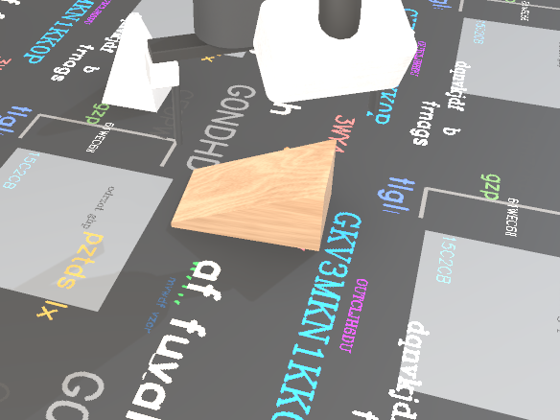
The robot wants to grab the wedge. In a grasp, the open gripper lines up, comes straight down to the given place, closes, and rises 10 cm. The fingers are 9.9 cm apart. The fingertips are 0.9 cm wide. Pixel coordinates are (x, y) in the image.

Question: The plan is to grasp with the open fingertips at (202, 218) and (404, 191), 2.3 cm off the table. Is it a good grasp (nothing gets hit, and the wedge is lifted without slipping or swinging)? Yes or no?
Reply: No
